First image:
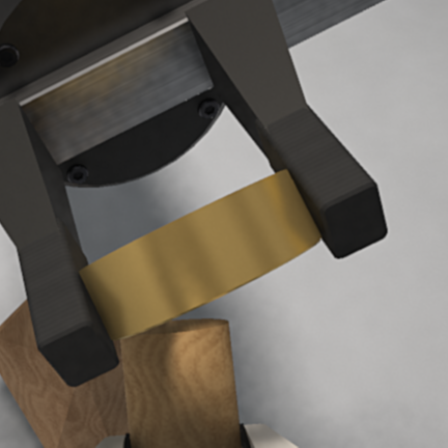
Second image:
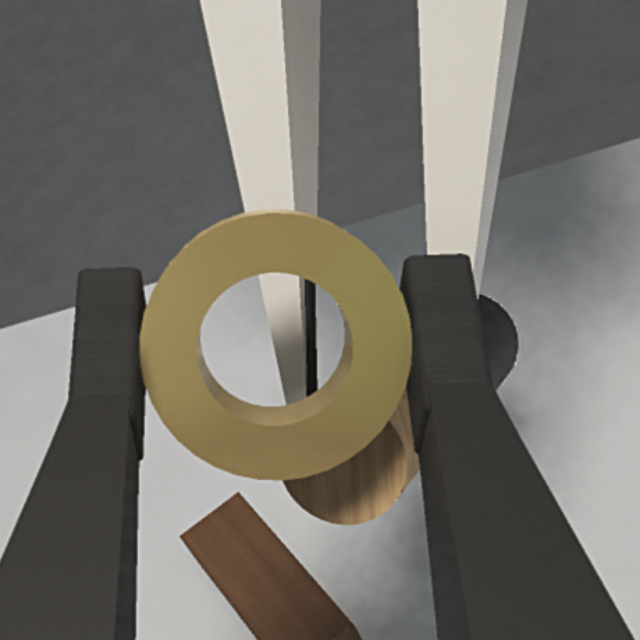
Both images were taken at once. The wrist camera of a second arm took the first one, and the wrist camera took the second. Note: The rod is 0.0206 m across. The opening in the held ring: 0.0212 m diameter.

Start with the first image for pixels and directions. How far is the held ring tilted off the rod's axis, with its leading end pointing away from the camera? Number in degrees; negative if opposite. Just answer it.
-1

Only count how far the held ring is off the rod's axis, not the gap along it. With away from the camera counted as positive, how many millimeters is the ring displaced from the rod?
-20.6 mm

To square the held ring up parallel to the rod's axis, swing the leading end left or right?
left

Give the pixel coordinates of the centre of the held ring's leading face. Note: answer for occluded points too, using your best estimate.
(215, 289)

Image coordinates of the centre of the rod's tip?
(173, 326)

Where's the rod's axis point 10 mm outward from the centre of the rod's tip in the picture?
(168, 272)

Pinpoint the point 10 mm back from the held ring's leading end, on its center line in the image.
(187, 233)

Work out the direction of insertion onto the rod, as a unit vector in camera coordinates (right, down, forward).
[0.10, 0.99, -0.07]

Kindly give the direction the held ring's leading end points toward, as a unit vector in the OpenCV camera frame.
[0.44, 0.89, -0.10]

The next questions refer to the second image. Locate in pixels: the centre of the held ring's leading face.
(272, 336)

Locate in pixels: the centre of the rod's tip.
(340, 461)

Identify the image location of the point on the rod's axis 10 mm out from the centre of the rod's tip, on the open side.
(321, 479)

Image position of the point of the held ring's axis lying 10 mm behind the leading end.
(274, 348)

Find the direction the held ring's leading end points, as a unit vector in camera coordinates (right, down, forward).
[0.07, -0.23, 0.97]

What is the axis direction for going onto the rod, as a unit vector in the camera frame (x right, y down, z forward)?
[0.42, -0.22, 0.88]

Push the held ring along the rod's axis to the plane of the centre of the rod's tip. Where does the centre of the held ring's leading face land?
(288, 329)

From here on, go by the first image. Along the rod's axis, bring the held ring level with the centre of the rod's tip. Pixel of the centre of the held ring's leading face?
(220, 336)
